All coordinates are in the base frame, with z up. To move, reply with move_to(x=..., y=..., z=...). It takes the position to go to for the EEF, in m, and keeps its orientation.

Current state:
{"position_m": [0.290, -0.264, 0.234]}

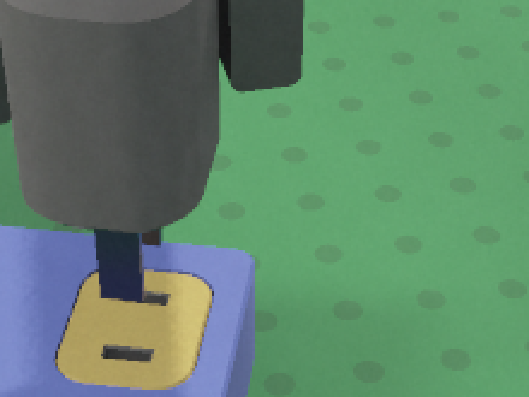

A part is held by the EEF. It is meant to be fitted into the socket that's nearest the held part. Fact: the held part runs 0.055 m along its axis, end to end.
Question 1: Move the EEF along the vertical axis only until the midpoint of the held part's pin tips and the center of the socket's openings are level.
move_to(x=0.290, y=-0.264, z=0.223)
